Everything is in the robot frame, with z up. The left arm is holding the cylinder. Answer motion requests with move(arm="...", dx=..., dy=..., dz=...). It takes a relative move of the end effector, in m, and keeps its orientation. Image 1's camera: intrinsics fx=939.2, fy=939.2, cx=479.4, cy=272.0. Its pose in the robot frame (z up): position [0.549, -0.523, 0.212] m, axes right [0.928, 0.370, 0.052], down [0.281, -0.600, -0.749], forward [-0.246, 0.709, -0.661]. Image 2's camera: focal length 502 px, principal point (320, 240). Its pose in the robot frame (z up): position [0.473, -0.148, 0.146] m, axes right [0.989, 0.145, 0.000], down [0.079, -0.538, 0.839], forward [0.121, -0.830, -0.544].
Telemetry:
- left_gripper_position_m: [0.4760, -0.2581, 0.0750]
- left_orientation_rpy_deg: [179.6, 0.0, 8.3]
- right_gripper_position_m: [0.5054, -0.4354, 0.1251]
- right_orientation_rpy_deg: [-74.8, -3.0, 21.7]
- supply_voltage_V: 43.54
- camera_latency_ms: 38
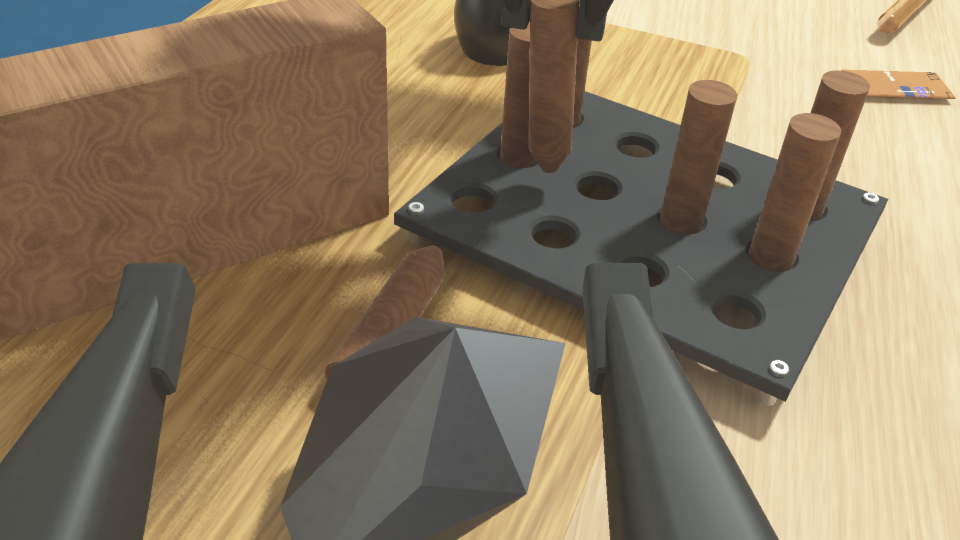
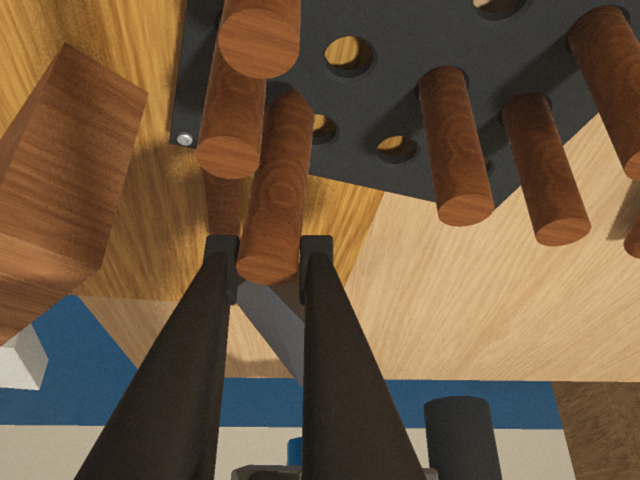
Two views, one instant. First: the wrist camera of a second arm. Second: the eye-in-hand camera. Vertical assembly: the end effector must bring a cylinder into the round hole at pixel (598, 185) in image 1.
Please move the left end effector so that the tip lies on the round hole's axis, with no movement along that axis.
move(arm="left", dx=0.0163, dy=0.0095, dz=0.0000)
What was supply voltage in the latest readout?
43.54 V
